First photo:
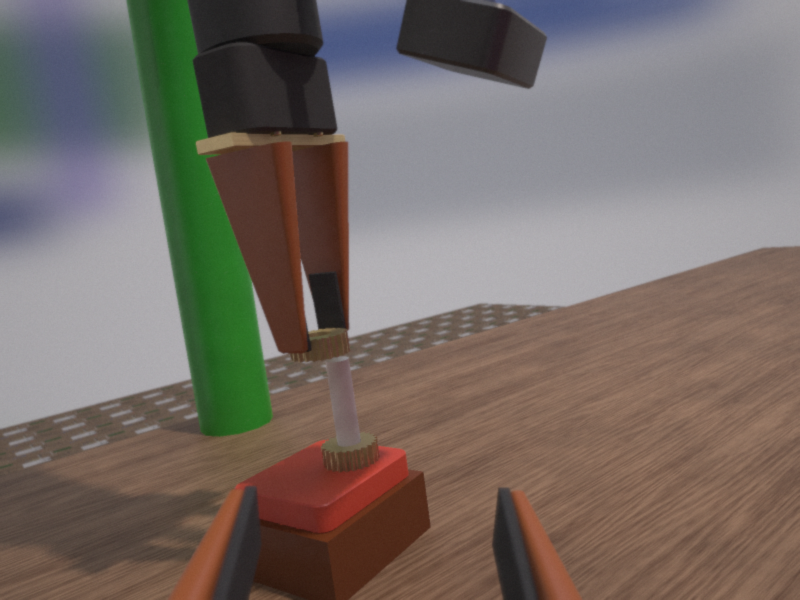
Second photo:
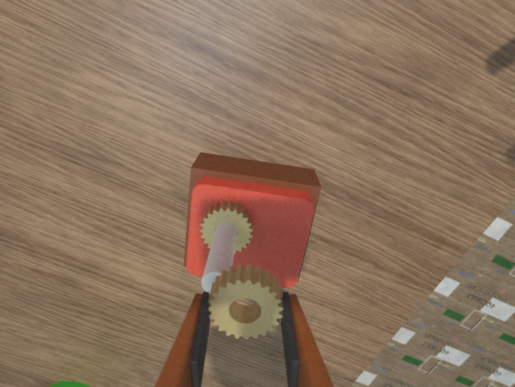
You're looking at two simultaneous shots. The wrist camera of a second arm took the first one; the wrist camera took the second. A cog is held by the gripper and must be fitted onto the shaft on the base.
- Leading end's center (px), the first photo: [320, 354]
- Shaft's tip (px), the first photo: [337, 359]
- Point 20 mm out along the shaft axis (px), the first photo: [331, 322]
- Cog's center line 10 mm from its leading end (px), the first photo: [317, 335]
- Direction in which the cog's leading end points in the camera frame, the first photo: [0.13, 0.98, 0.13]
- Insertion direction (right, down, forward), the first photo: [0.13, 0.98, 0.13]
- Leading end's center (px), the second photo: [246, 293]
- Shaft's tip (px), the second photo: [215, 283]
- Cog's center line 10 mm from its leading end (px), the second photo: [245, 309]
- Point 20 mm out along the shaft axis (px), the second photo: [208, 316]
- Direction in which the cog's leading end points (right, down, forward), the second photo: [0.02, -0.39, 0.92]
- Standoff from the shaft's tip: 6.2 mm
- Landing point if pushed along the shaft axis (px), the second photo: [247, 283]
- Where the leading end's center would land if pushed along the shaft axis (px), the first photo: [322, 366]
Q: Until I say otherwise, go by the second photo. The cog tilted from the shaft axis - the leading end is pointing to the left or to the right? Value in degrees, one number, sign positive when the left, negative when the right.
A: 0
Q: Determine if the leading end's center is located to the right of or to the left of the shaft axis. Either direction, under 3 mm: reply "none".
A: Right
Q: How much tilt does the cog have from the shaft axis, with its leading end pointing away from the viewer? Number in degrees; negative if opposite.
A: 0
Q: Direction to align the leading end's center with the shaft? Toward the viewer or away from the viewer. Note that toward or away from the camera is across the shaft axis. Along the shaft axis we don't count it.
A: Away
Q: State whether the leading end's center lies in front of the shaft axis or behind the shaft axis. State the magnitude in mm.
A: In front, 2.2 mm
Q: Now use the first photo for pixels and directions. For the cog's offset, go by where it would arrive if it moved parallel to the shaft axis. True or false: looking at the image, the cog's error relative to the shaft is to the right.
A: False
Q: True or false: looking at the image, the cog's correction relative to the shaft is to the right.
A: True
